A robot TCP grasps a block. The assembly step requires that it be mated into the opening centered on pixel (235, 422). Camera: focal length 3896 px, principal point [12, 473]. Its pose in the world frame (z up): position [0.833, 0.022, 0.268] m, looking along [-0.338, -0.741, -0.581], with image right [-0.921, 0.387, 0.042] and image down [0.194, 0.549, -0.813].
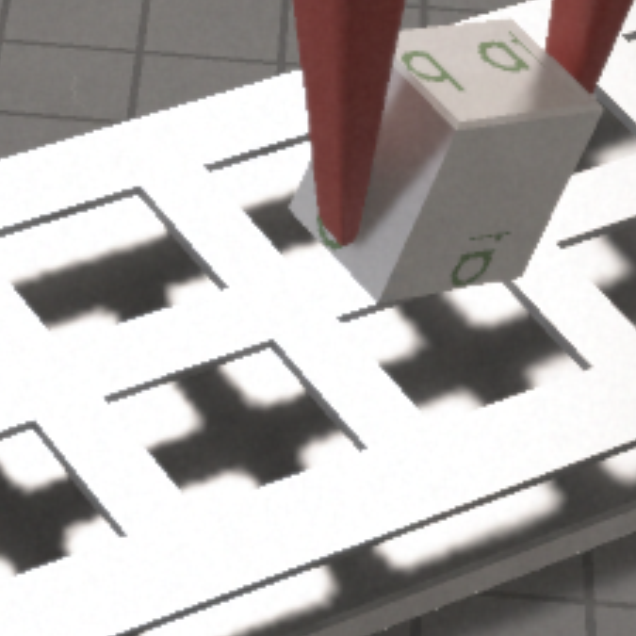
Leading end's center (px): [403, 247]
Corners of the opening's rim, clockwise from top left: [101, 396], [273, 337], [369, 448], [195, 511]
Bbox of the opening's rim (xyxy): [101, 337, 369, 511]
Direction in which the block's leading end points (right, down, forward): [-0.30, 0.75, 0.60]
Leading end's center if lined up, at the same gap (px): [295, 211]
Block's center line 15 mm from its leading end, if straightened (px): [436, 142]
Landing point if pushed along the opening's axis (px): [338, 457]
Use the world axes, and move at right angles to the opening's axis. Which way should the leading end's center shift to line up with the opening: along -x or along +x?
+x
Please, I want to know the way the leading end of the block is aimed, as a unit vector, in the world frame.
[0.22, -0.15, -0.96]
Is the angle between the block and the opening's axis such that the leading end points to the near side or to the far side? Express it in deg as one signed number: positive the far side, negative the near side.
-9
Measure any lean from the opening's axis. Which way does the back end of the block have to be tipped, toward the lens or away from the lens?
Toward the lens
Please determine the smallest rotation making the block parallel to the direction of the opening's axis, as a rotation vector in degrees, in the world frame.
[-3, 10, -2]
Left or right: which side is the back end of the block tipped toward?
Right
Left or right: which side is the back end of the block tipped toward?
Right
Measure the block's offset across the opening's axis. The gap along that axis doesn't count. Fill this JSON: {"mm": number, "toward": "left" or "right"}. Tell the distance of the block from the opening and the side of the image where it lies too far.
{"mm": 12.2, "toward": "right"}
